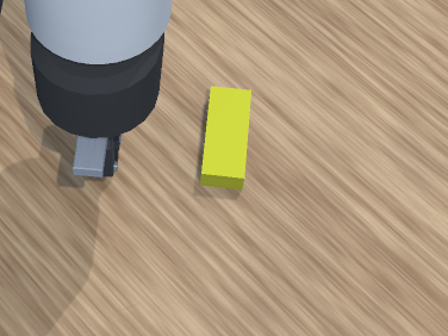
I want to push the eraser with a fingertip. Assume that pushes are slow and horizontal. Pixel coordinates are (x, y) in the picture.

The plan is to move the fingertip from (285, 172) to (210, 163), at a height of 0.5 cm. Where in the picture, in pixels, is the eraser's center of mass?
(226, 137)

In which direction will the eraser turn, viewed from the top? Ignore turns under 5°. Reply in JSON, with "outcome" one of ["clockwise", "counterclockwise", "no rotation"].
{"outcome": "clockwise"}
